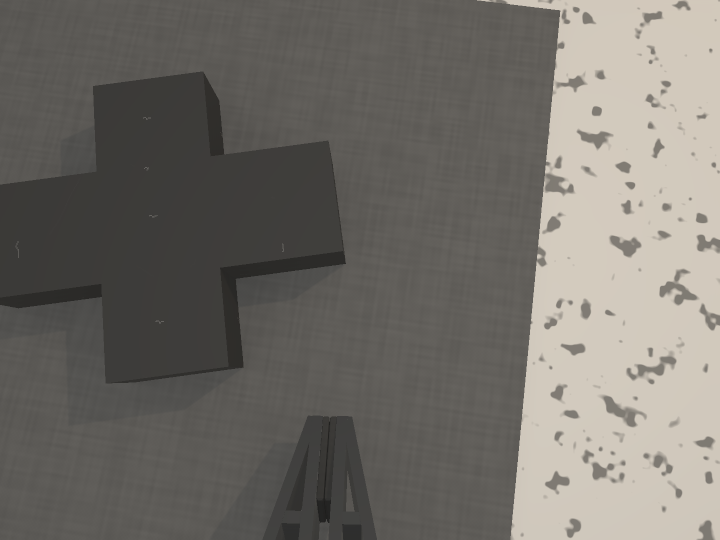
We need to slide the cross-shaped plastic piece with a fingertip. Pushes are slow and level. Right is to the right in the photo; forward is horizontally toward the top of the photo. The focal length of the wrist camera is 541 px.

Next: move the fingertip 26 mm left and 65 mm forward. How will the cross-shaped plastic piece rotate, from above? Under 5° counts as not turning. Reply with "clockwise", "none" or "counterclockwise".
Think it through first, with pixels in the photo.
The push goes from (330, 429) to (238, 186).
In the photo, it goes mostly up.
The center of mass is at (168, 227).
The push's line passes right of the center of mass.
Pushing up, right of the center of mass, turns it counterclockwise.
Answer: counterclockwise

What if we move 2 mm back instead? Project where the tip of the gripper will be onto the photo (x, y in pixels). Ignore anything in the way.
(330, 437)

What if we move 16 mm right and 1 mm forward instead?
(395, 425)

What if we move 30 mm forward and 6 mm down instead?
(333, 313)

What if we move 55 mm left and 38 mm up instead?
(23, 448)
